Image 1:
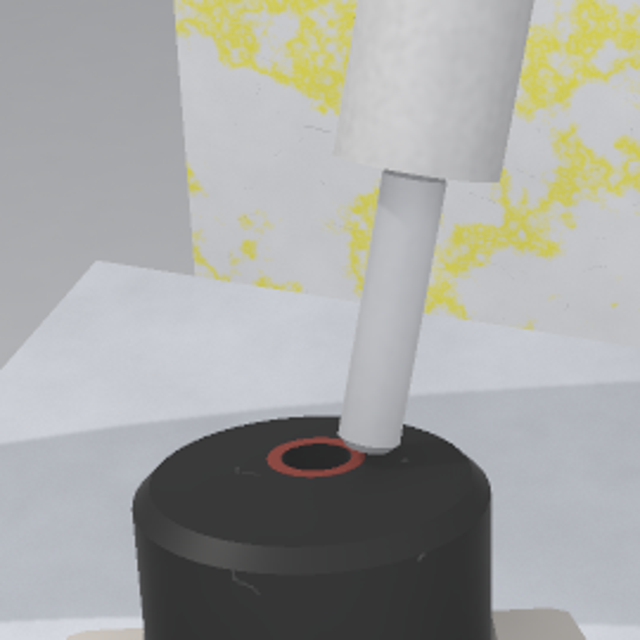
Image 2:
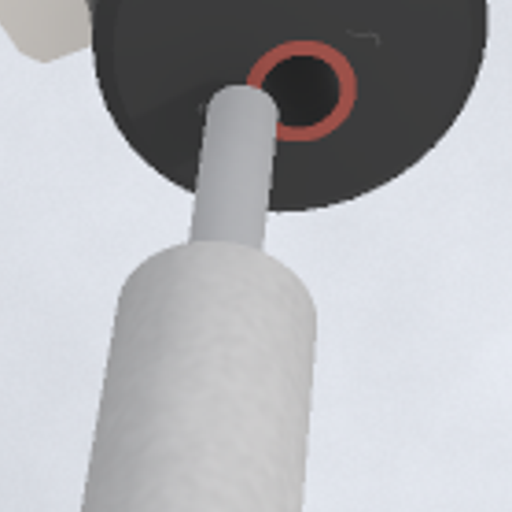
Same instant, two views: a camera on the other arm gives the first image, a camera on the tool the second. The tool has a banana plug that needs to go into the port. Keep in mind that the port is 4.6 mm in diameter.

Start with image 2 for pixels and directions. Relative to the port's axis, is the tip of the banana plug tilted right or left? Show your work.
Tip at (243, 107)
20 mm back along its center line: (213, 345)
If it were straight, that would be at (276, 292)
The difference has a component of 74.2 px left
At about 20.0 px/mm, that's 74.2 / 20.0 = 3.7 mm
Its rear end leans asin(3.7 / 20) = 11° that way, so its tip points right
Answer: right
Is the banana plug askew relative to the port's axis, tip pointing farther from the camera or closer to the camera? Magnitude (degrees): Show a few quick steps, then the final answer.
Tip at (243, 107)
20 mm back along its center line: (213, 345)
If it were straight, that would be at (276, 292)
The difference has a component of 43.8 px farther from the camera
At about 16.91 px/mm, that's 43.8 / 16.91 = 2.6 mm
Its rear end leans asin(2.6 / 20) = 7° that way, so its tip points closer to the camera
Answer: closer, 7 degrees
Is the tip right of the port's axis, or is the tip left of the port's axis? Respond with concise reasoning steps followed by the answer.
Tip at (243, 107), port at (300, 91)
Gap along the axis ≈ 0.8 mm
Pushed straight in, it lands at (242, 100)
Its miss has a component of 59.1 px left
Scale that way ≈ 17.54 px/mm
Offset = 59.1 / 17.54 = 3.4 mm
Answer: left
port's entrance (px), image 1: (316, 457)
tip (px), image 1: (367, 447)
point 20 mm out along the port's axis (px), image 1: (301, 149)
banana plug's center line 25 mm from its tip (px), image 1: (436, 50)
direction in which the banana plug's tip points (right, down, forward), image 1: [-0.15, 0.96, 0.25]
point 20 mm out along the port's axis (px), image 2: (342, 273)
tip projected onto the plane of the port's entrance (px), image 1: (367, 459)
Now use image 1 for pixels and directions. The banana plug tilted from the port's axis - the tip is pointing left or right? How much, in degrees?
left, 12 degrees
